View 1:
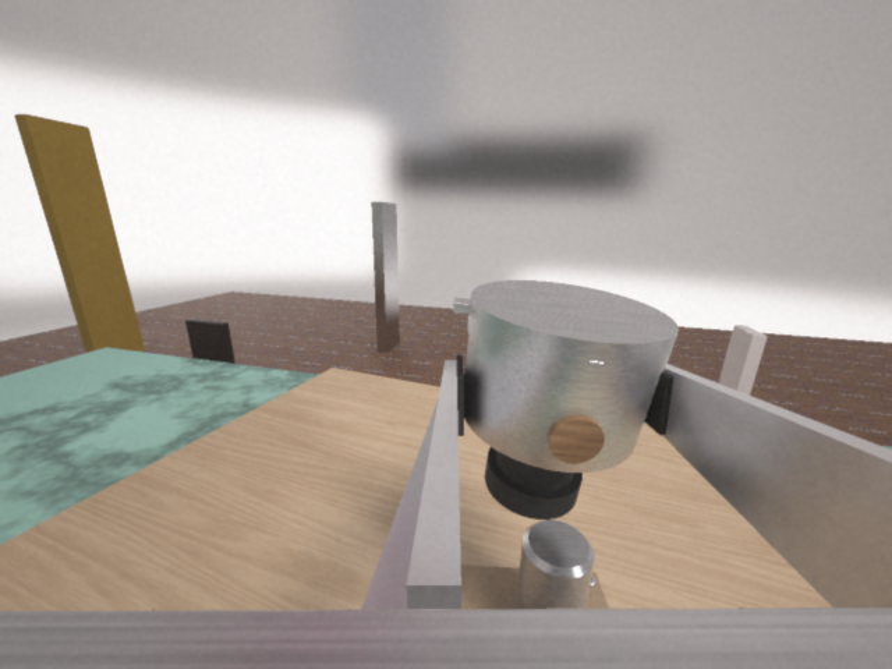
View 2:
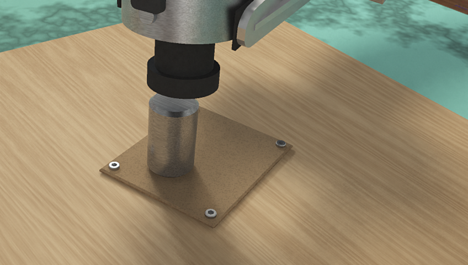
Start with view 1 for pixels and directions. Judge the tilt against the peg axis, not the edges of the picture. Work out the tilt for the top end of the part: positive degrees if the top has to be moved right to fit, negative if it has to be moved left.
-5°
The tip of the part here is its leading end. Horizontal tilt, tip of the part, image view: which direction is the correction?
Right
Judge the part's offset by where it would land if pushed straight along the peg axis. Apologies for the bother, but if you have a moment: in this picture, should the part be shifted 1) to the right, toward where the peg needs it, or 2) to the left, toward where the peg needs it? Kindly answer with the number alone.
1
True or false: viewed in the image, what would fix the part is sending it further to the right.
True
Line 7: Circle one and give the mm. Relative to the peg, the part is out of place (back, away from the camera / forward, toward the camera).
Back, away from the camera, 6.1 mm
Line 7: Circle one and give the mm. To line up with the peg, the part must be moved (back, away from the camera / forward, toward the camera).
Forward, toward the camera, 6.1 mm
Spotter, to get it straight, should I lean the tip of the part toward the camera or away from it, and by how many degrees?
Toward the camera, 4°
